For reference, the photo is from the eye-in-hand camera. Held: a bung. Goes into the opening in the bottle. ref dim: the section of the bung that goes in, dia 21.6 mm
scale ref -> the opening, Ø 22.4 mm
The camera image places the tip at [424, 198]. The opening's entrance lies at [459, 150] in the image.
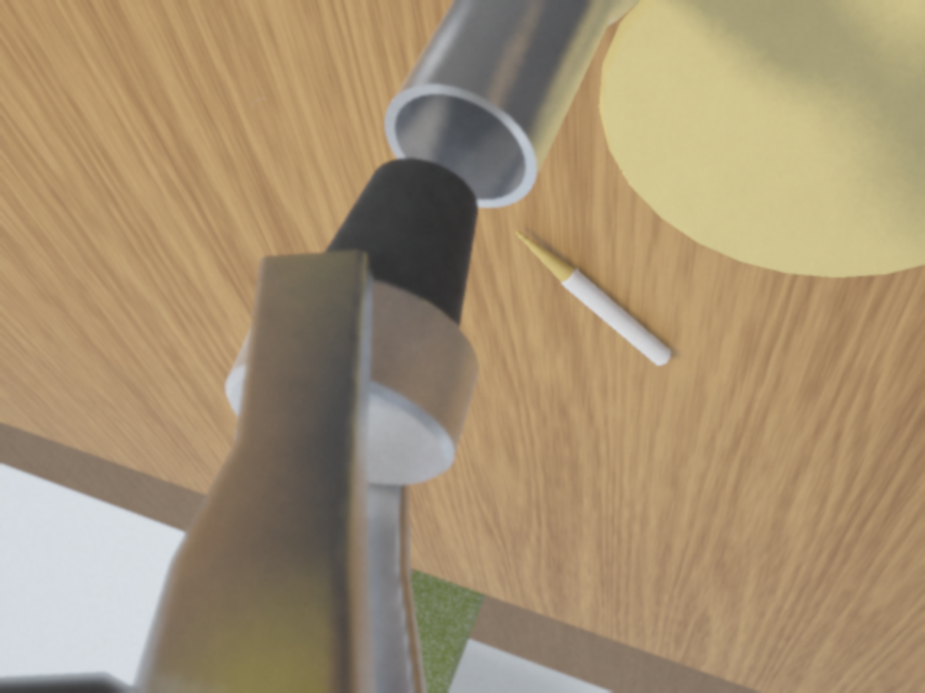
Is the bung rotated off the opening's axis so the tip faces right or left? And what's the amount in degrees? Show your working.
Tip at [424, 198]
20 mm back along its center line: [384, 305]
If it were straight, that would be at [367, 302]
The difference has a component of 16.1 px right
At about 7.27 px/mm, that's 16.1 / 7.27 = 2.2 mm
Its tail end leans asin(2.2 / 20) = 6° that way, so its tip points left
Answer: Left, 6 deg

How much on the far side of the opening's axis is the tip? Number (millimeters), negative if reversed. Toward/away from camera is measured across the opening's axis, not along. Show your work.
Tip at [424, 198], opening at [459, 150]
Gap along the axis ≈ 13.2 mm
Pushed straight in, it lands at [457, 138]
Its miss has a component of 9.3 px towards the camera
Scale that way ≈ 4.12 px/mm
Offset = 9.3 / 4.12 = 2.3 mm
Answer: -2.3

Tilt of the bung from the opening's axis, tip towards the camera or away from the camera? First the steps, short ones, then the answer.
If it were straight, the bung would be seen about 54° from end-on
It's seen about 51° from end-on
Its tail end leans 54 - 51 = 3° towards the camera, so its tip points away from the camera
Answer: Away
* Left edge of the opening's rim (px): [397, 114]
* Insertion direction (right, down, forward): [0.37, -0.80, 0.48]
